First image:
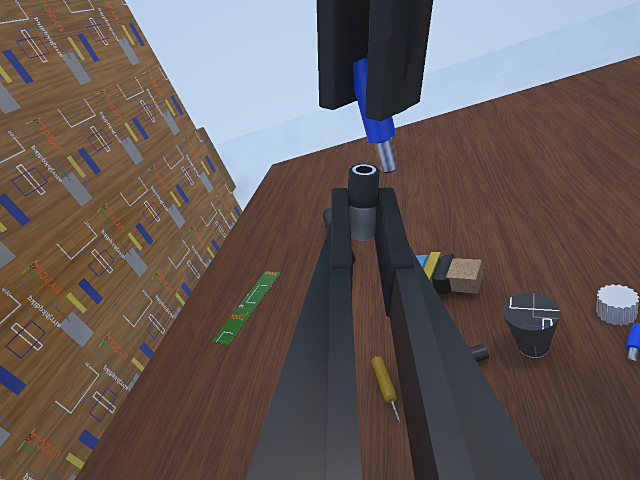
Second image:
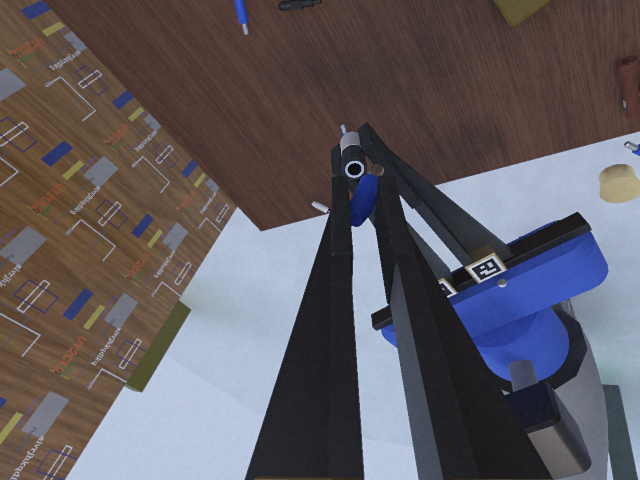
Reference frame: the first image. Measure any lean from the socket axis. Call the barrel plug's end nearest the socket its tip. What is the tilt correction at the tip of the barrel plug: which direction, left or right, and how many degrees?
Left, 18.0°
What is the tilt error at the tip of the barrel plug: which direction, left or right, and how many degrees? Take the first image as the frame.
Right, 18.0°
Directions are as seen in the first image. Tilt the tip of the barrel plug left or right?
Left
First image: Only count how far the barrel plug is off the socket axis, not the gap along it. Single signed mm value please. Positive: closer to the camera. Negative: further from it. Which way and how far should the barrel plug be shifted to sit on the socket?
-4.0
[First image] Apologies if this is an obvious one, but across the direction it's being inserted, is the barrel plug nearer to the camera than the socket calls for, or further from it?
nearer
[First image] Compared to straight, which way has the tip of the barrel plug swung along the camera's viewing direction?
Toward the camera
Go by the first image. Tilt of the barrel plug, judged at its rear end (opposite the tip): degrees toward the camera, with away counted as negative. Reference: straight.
-7.1°
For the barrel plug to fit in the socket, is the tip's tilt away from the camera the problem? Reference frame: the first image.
No
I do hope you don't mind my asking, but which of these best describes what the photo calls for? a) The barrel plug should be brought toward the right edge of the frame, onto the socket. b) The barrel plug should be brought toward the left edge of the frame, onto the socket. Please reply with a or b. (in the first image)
b
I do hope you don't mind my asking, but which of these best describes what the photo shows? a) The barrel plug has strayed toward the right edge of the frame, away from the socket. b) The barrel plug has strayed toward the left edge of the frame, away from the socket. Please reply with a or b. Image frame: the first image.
a
